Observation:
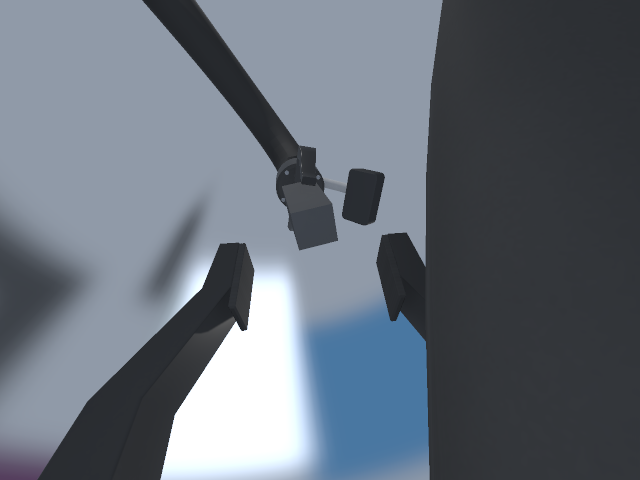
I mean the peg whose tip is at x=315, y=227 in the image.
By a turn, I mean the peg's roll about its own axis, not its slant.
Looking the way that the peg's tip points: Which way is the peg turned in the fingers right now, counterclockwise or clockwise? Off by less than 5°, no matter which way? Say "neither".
clockwise
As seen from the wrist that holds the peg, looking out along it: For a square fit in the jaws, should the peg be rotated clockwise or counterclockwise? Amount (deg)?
20° counterclockwise
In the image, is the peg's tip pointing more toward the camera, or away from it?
toward
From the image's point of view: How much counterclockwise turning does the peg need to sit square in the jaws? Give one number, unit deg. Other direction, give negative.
-20
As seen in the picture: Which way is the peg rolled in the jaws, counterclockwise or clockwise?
counterclockwise
